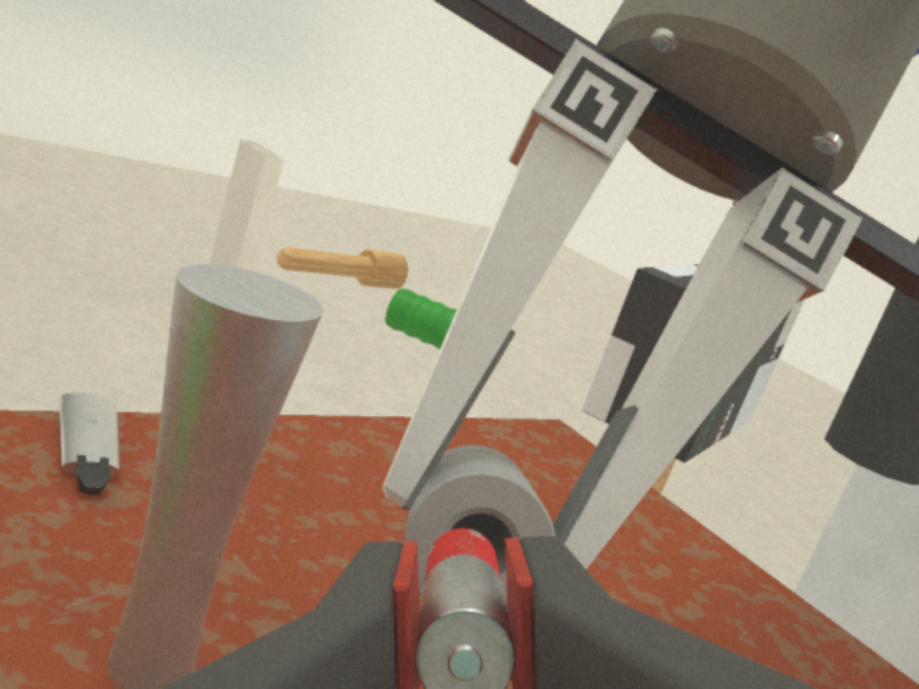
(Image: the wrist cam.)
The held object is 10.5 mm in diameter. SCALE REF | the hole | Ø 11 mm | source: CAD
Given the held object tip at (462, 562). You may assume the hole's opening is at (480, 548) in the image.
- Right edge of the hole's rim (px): (514, 548)
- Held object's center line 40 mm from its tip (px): (464, 647)
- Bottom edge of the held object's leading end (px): (462, 596)
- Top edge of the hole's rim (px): (480, 514)
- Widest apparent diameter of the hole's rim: 69 px
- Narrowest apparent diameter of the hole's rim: 68 px
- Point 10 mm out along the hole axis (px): (482, 563)
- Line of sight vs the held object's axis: 12.9 degrees
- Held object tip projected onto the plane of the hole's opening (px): (460, 550)
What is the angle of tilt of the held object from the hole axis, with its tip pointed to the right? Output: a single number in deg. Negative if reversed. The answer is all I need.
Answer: 0.8
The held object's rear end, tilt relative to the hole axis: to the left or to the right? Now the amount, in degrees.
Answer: Left, 0.8 degrees
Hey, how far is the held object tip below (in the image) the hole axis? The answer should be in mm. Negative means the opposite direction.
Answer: 0.3
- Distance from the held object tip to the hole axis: 3.1 mm
